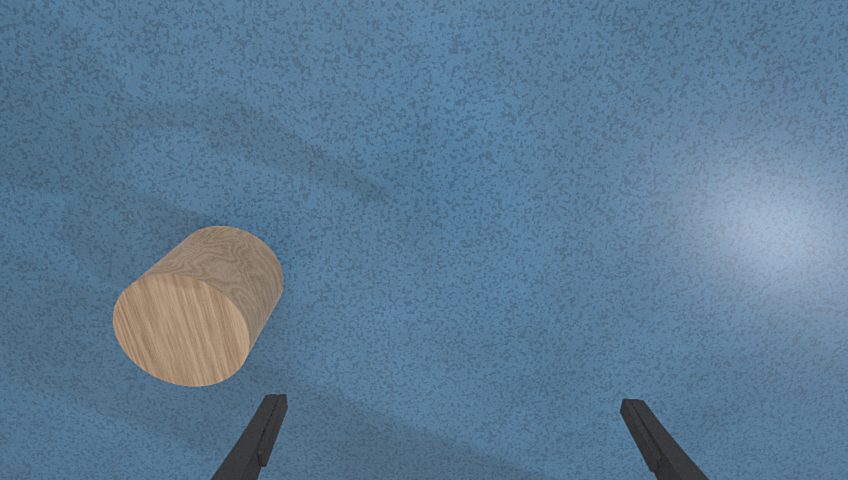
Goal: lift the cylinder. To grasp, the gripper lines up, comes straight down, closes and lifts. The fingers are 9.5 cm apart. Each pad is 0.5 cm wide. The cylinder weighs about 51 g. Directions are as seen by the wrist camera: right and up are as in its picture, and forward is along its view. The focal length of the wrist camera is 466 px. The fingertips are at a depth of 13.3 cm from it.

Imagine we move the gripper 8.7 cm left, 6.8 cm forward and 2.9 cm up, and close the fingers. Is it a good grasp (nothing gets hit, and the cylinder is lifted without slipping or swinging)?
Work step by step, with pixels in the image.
Open fingertips: [132, 278] and [352, 282]
Their height above the table: 1.0 cm
Way in: clear.
The fingers overlap it by 3.5 cm from their tips.
Width at the pads: 4.8 cm
Once gripped, the pads press on it head-on.
Weight: about 51 g
Center of mass: [208, 301], 0.3 cm horizontally from the middle of where it's gripped
The pads can hold that.
Answer: Yes
